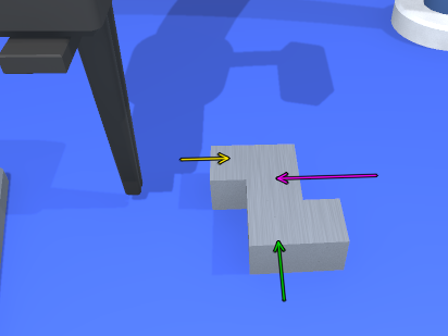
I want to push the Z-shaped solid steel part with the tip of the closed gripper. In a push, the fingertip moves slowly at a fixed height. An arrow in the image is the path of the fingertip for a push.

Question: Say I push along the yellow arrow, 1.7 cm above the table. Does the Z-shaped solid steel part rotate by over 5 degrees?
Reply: Yes
